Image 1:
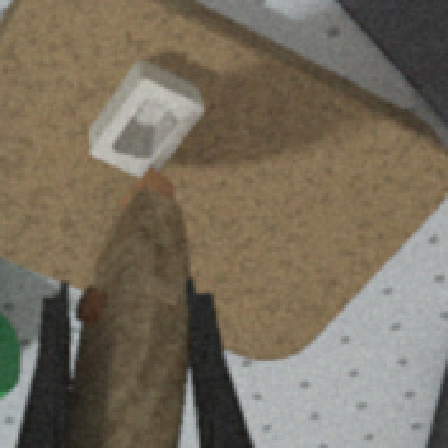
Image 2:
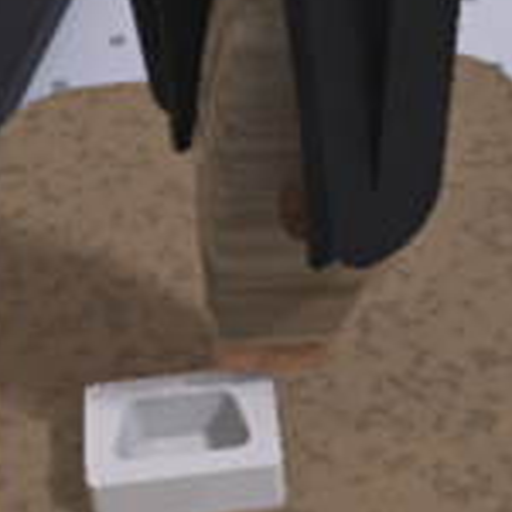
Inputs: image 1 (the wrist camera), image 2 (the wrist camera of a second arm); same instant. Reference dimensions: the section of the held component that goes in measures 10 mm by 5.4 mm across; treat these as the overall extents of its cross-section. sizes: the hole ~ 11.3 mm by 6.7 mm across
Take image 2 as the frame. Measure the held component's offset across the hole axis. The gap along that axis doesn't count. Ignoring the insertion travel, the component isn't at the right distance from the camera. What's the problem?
It's too far from the camera.
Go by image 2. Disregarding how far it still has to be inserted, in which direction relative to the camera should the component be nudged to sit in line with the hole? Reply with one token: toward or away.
toward
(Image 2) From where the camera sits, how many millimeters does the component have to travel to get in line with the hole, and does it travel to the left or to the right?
7.9 mm, to the left
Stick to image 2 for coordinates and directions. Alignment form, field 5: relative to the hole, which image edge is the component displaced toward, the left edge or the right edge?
Right edge
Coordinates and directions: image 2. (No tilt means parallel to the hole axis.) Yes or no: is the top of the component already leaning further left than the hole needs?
no
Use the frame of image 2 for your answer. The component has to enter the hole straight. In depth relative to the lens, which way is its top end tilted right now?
Toward the lens
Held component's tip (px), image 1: [148, 192]
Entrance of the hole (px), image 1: [146, 131]
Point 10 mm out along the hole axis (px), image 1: [154, 173]
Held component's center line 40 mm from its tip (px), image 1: [121, 444]
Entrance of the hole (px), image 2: [181, 423]
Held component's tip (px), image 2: [267, 346]
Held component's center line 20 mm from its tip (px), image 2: [293, 184]
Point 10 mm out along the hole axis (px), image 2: [168, 339]
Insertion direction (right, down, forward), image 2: [0.02, 0.73, 0.68]
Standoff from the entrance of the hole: 3.0 mm
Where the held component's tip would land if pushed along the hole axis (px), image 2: [270, 370]
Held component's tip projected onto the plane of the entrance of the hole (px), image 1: [146, 180]
